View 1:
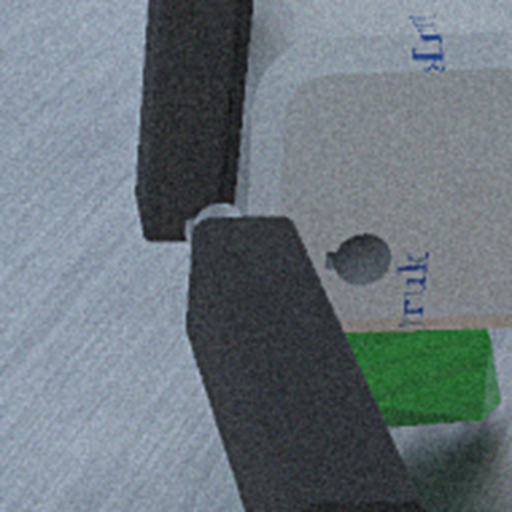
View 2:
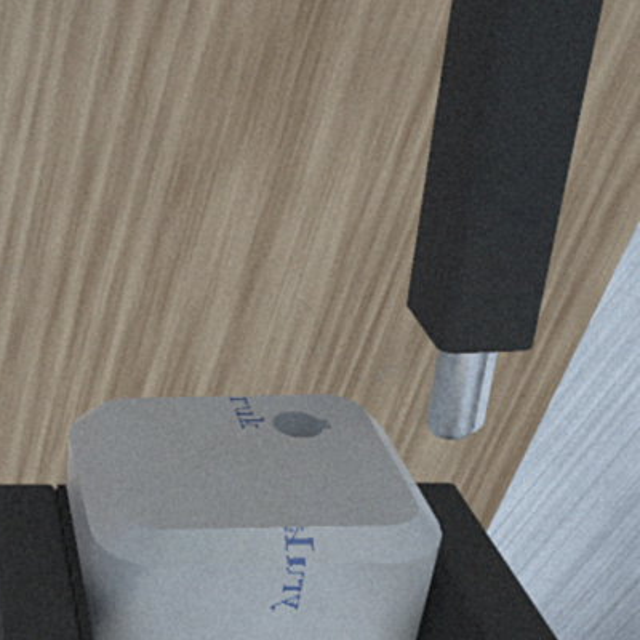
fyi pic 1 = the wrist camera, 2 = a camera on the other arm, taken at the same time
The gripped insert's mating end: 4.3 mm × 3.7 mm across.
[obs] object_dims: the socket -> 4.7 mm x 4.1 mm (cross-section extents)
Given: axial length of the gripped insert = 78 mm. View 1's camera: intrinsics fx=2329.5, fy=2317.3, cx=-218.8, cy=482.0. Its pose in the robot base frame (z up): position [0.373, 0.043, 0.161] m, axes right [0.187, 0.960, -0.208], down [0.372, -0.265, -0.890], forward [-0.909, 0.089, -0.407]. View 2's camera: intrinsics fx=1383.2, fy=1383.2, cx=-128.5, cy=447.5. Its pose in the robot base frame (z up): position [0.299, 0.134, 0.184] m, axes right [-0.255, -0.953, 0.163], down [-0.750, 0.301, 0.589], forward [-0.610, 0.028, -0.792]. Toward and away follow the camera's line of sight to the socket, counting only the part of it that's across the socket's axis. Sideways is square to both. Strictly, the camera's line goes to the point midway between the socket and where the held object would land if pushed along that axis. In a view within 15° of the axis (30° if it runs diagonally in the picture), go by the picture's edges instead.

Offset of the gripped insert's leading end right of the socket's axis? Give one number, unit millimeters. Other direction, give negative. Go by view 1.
-8.5
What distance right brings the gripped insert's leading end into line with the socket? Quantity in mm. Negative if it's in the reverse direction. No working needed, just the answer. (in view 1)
8.5
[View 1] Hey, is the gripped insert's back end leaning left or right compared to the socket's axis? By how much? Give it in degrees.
Right, 1.4°
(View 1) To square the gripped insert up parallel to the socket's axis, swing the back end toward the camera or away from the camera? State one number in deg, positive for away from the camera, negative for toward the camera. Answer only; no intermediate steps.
-2.7
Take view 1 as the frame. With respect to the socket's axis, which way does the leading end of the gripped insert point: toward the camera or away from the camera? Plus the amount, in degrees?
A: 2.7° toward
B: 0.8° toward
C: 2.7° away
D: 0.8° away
A
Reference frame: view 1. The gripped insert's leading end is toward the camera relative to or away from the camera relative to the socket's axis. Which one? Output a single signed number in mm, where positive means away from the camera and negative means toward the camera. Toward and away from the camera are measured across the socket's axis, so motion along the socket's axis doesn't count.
-7.7
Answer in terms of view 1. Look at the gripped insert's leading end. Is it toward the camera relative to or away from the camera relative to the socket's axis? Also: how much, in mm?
Toward, 7.7 mm
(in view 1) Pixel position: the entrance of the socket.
(362, 259)
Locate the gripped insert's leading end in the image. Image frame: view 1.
(217, 222)
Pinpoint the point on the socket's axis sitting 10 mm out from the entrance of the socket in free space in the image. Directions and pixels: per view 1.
(388, 317)
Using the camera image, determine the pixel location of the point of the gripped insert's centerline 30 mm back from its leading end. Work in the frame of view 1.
(297, 427)
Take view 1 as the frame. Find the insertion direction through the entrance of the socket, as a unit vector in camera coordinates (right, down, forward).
[0.04, -0.48, 0.87]
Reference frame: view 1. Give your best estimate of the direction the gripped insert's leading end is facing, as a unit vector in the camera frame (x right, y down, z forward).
[0.00, -0.51, 0.86]
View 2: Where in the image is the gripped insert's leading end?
(448, 430)
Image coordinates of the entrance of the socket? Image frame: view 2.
(297, 424)
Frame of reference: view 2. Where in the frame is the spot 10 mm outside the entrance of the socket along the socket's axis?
(315, 317)
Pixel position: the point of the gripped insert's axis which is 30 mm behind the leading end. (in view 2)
(515, 54)
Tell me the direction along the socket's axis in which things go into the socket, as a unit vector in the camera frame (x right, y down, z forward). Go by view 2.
[0.02, 0.84, 0.55]
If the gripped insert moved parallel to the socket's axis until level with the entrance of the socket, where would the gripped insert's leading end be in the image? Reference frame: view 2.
(444, 448)
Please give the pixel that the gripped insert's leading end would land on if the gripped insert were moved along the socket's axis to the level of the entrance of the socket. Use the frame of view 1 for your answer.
(215, 213)
